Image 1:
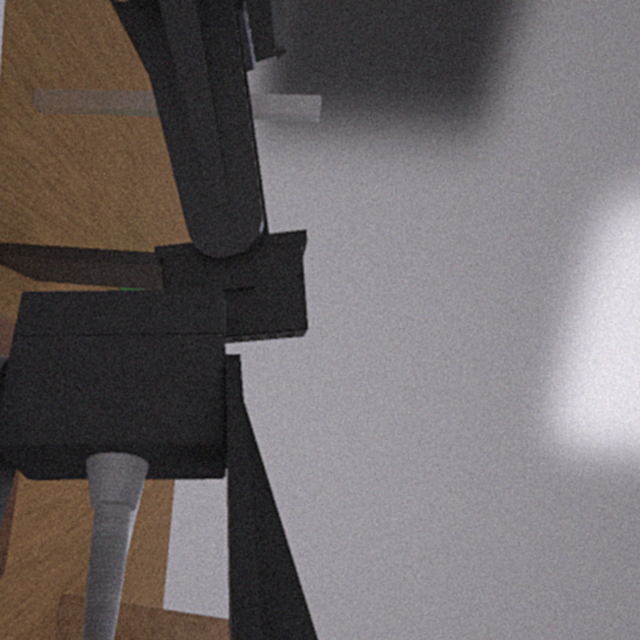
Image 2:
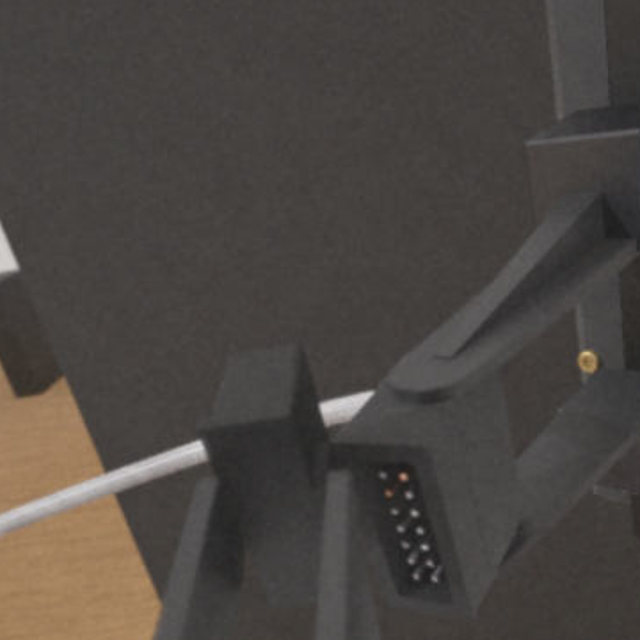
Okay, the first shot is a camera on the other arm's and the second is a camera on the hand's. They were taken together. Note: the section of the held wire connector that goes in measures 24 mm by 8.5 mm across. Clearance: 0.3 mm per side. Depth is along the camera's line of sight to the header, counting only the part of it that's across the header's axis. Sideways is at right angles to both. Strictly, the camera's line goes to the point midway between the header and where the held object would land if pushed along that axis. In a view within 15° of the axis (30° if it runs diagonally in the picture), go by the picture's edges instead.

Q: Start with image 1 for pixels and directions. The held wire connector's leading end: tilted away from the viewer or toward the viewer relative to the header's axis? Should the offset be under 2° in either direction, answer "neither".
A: away

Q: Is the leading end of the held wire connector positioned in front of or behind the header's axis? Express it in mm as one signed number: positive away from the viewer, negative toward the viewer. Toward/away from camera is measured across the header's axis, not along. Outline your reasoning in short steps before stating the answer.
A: Image 1: leading end at [237, 339], header at [129, 319]
Image 2: leading end at [293, 436], header at [405, 537]
Let g be the gap along the axis, d the offset away from image 1's camera, and s the offset to the right in image 1
s ≈ 18.0 mm
In image 1 it looks -1.3 mm out along the axis: 0.81 g - 0.58 d + 0.08 s = -1.3
In image 2 it looks -3.0 mm out along the axis: 0.77 g + 0.43 d - 0.48 s = -3.0
Solving: g = 2.6 mm, d = 8.4 mm
Answer: 8.4

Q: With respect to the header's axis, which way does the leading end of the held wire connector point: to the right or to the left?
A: right

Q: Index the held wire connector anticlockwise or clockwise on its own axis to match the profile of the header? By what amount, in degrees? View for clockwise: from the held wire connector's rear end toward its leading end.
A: anticlockwise, 6°

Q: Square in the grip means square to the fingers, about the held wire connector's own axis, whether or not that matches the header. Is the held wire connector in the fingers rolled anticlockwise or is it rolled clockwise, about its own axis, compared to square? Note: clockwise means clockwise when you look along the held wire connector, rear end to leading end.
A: anticlockwise

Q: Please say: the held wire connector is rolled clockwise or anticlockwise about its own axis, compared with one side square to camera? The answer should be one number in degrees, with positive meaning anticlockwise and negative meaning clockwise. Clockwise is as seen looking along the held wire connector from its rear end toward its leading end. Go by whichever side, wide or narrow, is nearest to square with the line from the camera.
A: -2
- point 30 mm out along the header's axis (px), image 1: [140, 184]
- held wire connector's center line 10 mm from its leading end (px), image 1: [233, 282]
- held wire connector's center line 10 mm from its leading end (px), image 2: [285, 486]
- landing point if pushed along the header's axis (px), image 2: [304, 425]
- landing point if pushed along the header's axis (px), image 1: [238, 352]

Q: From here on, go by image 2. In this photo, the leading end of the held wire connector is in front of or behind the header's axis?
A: in front

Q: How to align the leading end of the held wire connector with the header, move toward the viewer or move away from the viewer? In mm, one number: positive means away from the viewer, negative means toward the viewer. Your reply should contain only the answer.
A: 5.3
